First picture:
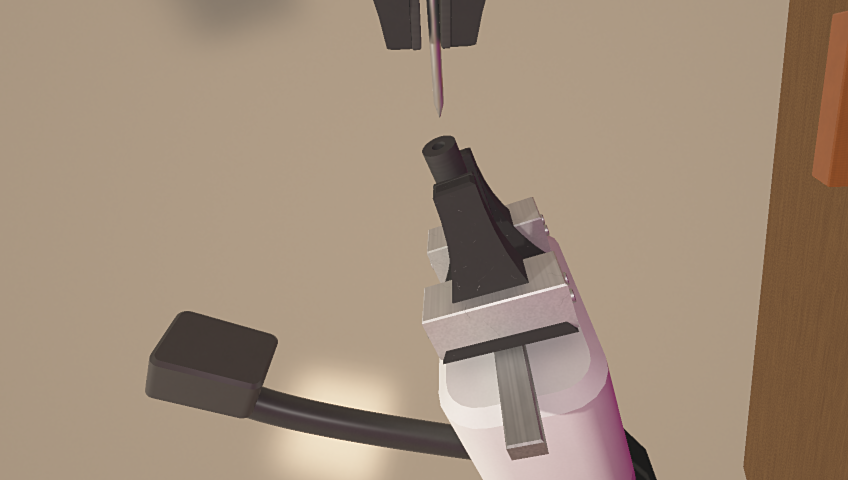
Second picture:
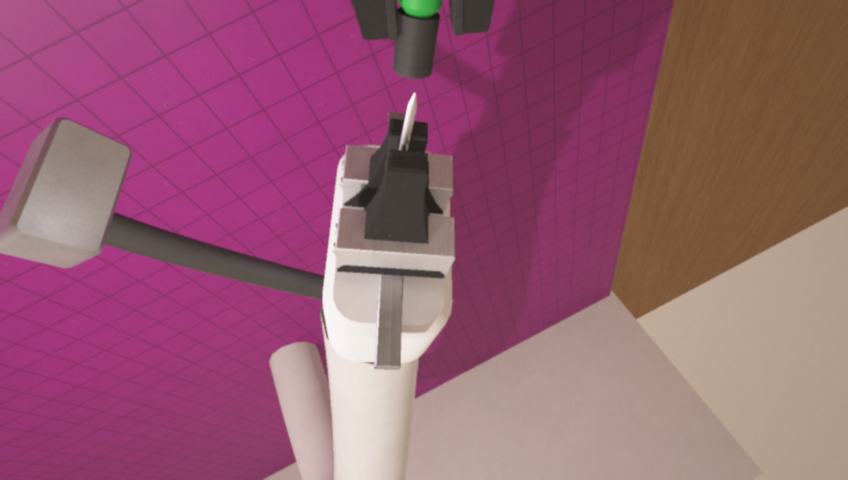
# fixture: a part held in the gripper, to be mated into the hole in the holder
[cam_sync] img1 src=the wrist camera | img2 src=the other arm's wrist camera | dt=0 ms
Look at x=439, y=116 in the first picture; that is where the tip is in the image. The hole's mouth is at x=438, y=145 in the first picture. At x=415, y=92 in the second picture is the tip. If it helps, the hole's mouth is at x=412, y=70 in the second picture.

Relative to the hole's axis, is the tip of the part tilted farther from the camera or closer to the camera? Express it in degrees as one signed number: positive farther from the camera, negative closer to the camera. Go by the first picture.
5
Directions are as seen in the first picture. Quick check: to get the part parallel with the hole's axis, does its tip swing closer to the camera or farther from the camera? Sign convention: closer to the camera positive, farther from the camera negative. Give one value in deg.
5
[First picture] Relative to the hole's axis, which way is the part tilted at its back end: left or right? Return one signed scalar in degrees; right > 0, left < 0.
16
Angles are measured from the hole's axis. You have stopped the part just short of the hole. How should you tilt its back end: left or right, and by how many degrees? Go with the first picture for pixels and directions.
Left, 16°
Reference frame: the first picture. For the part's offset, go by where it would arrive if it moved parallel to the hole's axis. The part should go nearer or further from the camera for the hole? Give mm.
Nearer, 1 mm.
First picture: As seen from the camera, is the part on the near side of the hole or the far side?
far
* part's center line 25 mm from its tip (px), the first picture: x=433, y=18
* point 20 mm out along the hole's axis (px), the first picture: x=410, y=80
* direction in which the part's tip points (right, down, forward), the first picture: [0.08, 0.71, 0.70]
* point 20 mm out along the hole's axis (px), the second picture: x=404, y=139
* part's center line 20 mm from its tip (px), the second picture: x=404, y=142
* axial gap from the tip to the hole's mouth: 7 mm
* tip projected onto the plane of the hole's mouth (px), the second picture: x=418, y=65
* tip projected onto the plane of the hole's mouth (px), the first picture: x=448, y=139
